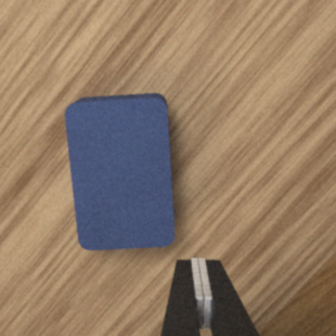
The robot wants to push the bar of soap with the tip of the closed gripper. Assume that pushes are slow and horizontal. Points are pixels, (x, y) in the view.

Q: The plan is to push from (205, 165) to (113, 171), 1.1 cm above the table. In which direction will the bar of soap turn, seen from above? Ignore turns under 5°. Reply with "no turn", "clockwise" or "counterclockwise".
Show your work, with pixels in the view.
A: In the view, it goes mostly left.
The center of mass is at (123, 170).
The push's line passes through the center of mass.
Pushing left, through the center of mass, slides it with almost no turn.
Answer: no turn
